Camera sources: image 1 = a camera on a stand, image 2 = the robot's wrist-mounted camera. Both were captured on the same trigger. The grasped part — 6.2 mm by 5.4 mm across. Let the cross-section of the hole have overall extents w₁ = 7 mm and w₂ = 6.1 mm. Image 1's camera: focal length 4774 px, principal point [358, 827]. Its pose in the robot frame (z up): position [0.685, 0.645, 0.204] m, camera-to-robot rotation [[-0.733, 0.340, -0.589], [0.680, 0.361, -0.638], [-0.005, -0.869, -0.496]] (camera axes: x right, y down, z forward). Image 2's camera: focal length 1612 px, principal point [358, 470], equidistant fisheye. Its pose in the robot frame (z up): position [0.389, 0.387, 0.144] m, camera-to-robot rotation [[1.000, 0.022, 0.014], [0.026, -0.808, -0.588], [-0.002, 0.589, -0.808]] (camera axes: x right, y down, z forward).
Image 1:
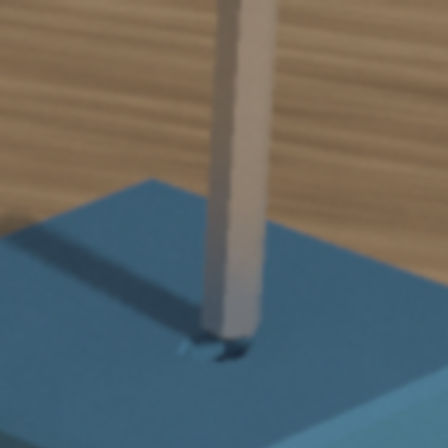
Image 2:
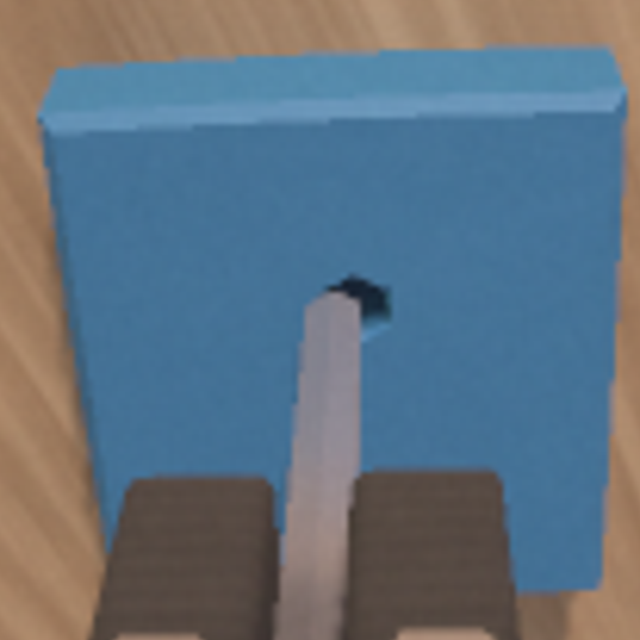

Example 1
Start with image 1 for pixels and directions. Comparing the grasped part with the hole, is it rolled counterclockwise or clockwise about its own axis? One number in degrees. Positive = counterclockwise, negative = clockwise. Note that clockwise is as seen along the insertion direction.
0
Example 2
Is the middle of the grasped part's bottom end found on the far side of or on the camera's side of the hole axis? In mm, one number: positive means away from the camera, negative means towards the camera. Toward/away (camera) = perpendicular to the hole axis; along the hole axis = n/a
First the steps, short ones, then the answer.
Image 1: tip at [230, 328], hole at [214, 347]
Image 2: tip at [334, 316], hole at [356, 309]
Let g be the gap along the axis, d the offset away from image 1's camera, and s the offset to the right in image 1
s ≈ 1.6 mm
In image 1 it looks 1.9 mm out along the axis: 0.91 g + 0.41 d = 1.9
In image 2 it looks -2.2 mm across the axis (right is positive): -0.67 d - 0.74 s = -2.2
Solving: g = 1.4 mm, d = 1.5 mm
Final answer: 1.5
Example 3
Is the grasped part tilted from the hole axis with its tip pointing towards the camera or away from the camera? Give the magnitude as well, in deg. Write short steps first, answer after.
If it were straight, the grasped part would be seen about 66° from end-on
It's seen about 63° from end-on
Its tail end leans 66 - 63 = 3° towards the camera, so its tip points away from the camera
Final answer: Away, 3°
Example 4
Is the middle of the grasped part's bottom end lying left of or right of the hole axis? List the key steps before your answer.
Tip at [230, 328], hole at [214, 347]
Gap along the axis ≈ 1.5 mm
Pushed straight in, it lands at [230, 341]
Its miss has a component of 15.5 px right
Scale that way ≈ 9.75 px/mm
Offset = 15.5 / 9.75 = 1.6 mm
Final answer: Right
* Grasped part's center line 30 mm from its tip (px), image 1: [244, 57]
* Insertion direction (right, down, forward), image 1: [0.00, 0.87, 0.50]
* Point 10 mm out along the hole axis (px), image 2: [355, 362]
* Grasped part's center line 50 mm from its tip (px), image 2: [316, 617]
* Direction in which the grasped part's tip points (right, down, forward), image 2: [0.01, -0.52, 0.86]
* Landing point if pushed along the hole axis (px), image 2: [334, 309]
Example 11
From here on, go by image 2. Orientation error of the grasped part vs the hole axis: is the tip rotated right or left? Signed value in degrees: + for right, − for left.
1
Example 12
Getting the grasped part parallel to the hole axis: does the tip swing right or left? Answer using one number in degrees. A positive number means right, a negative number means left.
-1
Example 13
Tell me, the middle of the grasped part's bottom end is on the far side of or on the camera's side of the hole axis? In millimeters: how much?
0.0 mm
